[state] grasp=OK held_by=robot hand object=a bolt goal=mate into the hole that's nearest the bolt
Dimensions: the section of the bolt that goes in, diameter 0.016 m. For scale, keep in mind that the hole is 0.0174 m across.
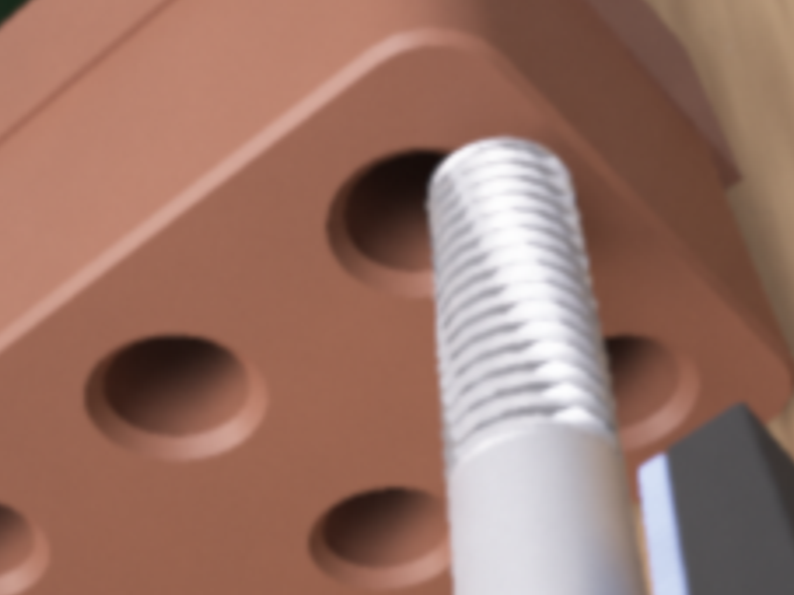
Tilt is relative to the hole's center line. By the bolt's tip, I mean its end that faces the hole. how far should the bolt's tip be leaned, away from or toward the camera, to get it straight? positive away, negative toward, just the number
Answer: +2.2°
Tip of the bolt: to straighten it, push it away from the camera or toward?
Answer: Away
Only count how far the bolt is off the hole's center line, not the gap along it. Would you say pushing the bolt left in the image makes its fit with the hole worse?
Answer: No
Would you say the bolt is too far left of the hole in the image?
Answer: No
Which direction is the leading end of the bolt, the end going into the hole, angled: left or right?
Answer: right
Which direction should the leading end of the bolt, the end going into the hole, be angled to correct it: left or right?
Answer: left
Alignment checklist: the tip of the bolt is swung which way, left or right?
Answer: right
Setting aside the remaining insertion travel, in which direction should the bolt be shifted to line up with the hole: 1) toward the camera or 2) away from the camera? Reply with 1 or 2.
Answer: 2
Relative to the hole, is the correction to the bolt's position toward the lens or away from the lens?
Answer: Away from the lens
